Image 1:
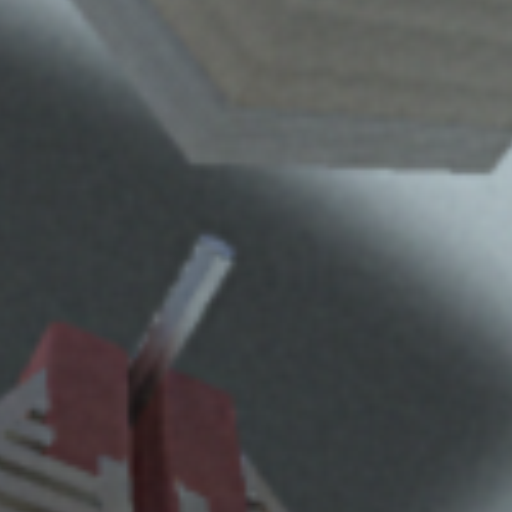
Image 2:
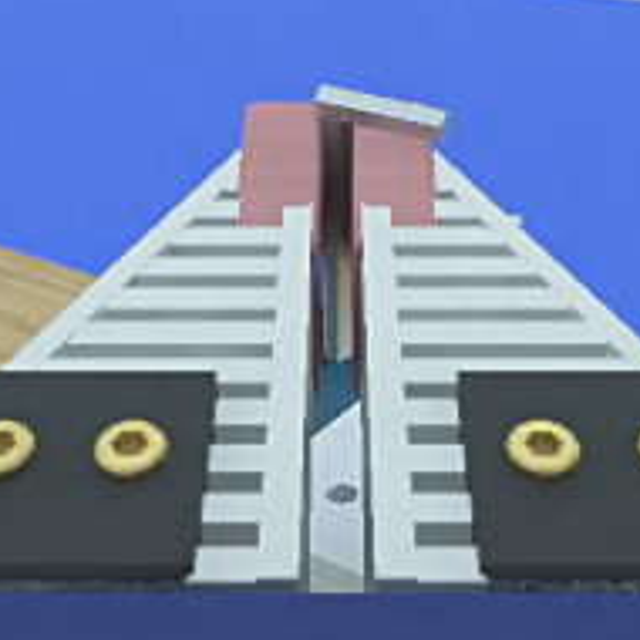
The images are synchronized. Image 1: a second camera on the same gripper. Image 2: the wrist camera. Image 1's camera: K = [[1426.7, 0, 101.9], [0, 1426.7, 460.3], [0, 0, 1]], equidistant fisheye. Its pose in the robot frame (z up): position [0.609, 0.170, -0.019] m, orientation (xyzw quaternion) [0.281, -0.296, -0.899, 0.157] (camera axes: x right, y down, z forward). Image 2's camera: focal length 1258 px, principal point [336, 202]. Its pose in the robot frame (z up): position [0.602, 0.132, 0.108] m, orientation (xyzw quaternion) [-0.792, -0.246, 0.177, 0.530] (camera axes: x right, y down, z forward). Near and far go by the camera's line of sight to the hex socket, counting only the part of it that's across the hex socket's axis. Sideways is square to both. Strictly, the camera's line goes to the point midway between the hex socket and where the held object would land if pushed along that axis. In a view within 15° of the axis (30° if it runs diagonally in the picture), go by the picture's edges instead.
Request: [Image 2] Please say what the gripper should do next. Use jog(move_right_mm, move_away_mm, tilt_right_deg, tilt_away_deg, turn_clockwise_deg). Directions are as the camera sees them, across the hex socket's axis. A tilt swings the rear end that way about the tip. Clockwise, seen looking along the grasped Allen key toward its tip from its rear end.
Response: jog(0.2, 0.0, -1, 12, 12)
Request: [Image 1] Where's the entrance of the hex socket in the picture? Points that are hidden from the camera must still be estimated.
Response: [328, 73]
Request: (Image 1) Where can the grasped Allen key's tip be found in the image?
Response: [218, 246]
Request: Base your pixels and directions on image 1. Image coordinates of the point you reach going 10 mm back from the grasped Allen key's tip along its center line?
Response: [161, 343]
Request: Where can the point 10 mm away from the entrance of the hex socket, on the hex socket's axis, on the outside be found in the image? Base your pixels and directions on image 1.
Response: [263, 172]
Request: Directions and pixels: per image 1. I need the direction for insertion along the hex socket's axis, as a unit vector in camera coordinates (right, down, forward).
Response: [0.41, -0.62, -0.67]
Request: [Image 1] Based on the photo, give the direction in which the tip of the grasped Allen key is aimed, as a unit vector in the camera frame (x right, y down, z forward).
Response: [0.44, -0.74, -0.50]
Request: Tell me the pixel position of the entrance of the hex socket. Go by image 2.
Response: [342, 493]
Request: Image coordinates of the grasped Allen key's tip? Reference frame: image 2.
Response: [337, 353]
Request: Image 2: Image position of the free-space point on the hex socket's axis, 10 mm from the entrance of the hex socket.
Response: [340, 417]
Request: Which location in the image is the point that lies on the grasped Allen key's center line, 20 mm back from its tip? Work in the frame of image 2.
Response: [337, 199]
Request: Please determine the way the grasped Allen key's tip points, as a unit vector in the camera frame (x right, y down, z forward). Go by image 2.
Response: [0.00, 0.83, 0.56]
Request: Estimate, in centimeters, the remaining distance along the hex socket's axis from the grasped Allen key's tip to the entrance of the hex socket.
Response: 1.80 cm
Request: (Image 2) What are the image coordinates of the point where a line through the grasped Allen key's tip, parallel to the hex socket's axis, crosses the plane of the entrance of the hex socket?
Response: [340, 493]
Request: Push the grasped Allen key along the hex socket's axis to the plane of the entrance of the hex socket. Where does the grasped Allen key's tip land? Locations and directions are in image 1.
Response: [330, 74]
